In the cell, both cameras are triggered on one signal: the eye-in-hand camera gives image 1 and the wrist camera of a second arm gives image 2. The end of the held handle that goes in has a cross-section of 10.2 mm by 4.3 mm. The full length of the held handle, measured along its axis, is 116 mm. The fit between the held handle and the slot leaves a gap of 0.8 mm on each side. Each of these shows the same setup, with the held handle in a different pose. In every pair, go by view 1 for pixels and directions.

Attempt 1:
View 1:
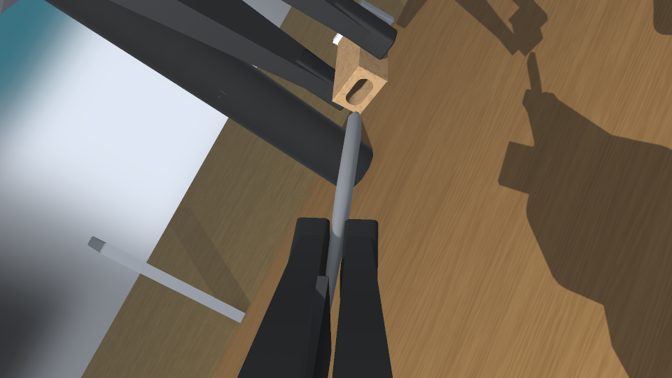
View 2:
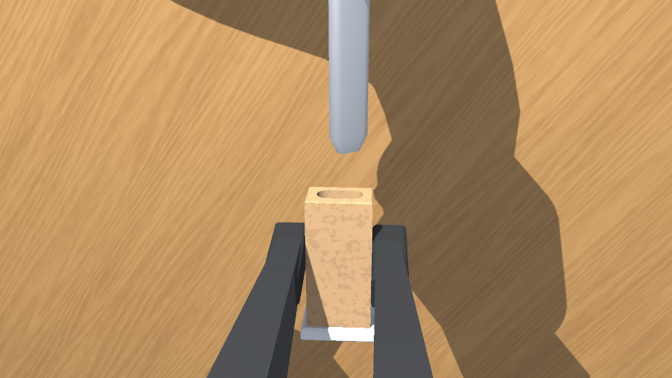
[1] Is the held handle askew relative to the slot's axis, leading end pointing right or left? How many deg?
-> 3° right
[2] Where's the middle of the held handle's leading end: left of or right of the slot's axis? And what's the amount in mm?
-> 1 mm left
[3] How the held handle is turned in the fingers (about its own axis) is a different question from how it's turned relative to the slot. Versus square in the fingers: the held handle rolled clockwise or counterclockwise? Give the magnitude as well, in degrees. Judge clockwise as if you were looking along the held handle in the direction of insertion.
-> 0°
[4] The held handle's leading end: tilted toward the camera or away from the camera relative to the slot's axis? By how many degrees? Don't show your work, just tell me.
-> 2° away
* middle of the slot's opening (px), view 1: [359, 92]
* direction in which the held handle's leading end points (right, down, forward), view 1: [0.12, -0.69, 0.72]
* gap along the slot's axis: 12 mm

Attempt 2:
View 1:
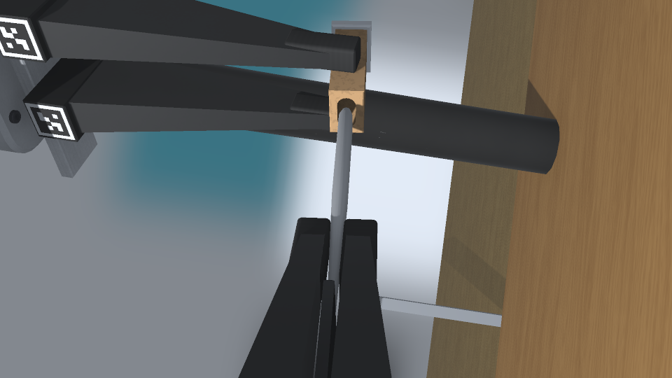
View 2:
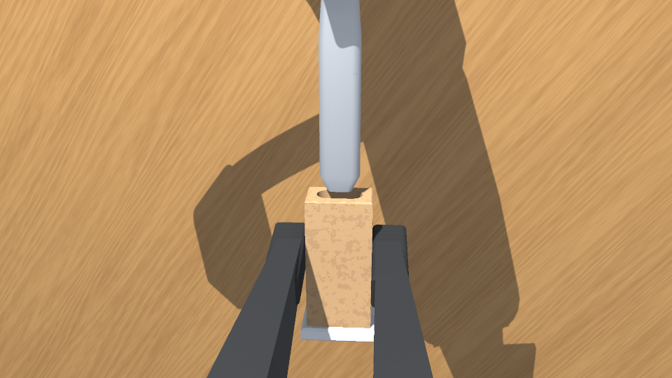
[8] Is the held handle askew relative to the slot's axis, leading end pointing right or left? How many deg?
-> 0°
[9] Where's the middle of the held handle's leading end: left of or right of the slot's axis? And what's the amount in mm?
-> 0 mm
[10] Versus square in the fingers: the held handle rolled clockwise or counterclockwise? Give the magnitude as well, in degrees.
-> 0°
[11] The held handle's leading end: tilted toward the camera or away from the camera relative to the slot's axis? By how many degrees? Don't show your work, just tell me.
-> 0°
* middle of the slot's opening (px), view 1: [346, 112]
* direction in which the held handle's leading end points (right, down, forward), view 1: [0.06, -0.71, 0.70]
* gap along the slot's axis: 1 mm

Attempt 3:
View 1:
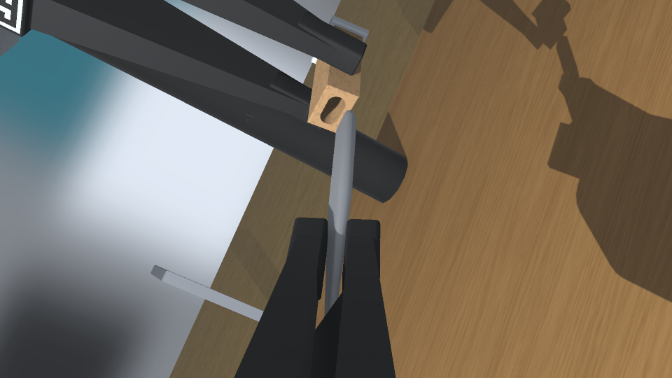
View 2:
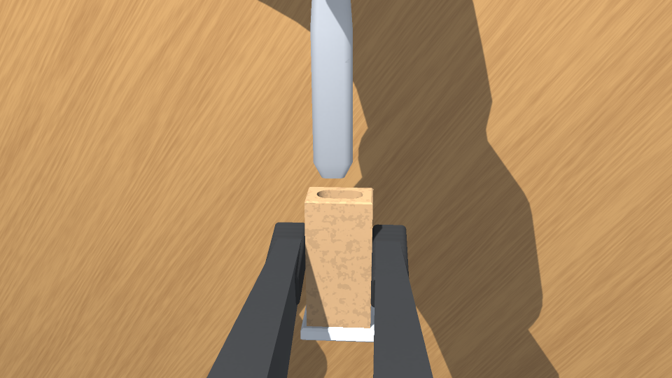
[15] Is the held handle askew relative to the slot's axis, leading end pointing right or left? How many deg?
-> 0°
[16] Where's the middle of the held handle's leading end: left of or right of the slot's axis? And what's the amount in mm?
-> 5 mm right
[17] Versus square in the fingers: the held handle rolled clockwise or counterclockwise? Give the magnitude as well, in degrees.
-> 23° clockwise
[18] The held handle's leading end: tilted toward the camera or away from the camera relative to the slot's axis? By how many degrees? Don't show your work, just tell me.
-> 1° away
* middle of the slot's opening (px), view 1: [332, 110]
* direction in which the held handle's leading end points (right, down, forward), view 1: [0.06, -0.70, 0.71]
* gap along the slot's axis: 3 mm

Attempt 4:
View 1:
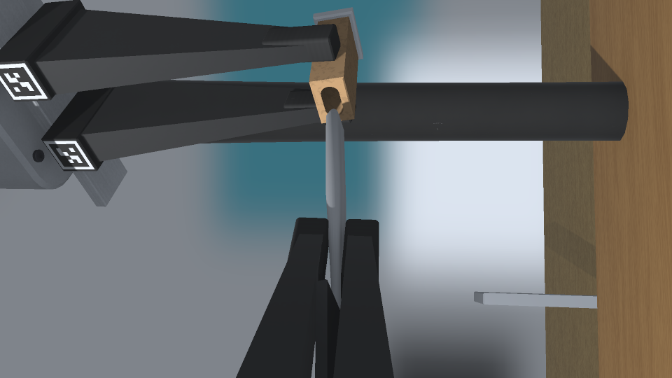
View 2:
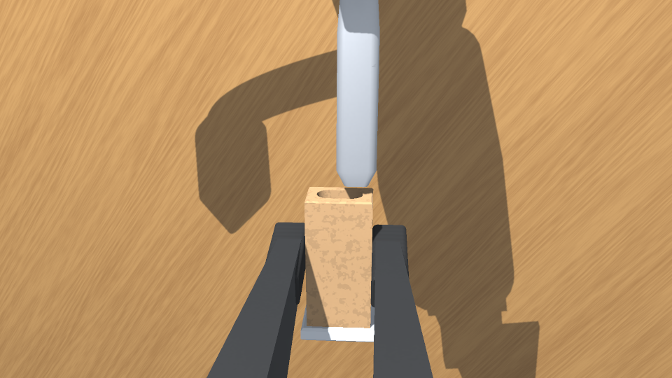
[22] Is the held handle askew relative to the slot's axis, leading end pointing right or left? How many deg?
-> 4° left
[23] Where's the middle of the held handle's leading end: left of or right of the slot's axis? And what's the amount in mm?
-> 1 mm right
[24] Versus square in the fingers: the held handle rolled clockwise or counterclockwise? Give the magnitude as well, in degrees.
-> 13° counterclockwise
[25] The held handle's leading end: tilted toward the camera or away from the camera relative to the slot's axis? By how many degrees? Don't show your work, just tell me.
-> 1° away
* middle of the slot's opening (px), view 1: [332, 101]
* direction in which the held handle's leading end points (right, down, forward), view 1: [-0.01, -0.70, 0.71]
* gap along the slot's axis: 2 mm

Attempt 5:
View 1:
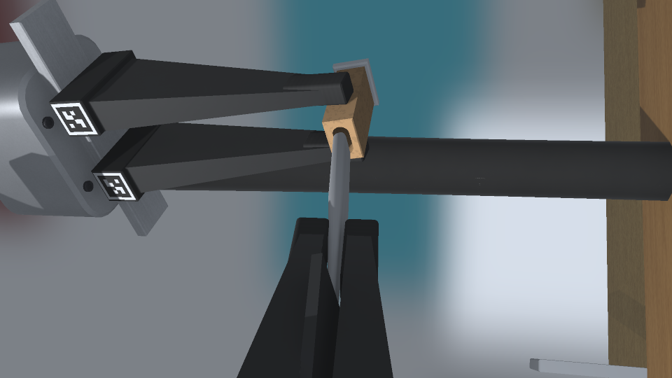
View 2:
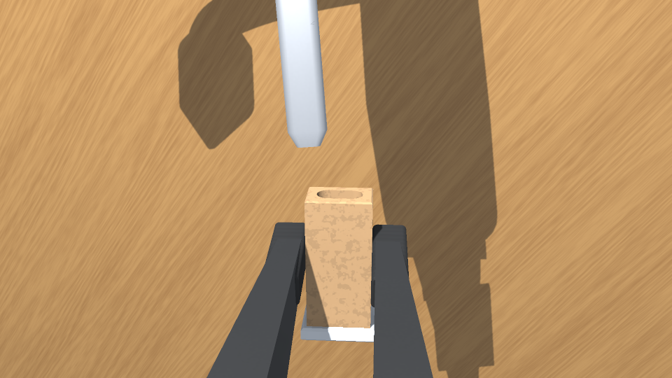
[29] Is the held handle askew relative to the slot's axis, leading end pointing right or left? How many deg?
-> 5° left
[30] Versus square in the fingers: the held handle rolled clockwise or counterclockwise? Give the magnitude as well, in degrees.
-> 13° counterclockwise
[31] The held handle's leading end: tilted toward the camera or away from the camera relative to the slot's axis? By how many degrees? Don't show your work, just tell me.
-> 8° away
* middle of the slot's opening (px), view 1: [343, 140]
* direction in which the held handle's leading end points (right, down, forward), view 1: [0.04, -0.56, 0.83]
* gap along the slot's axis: 12 mm
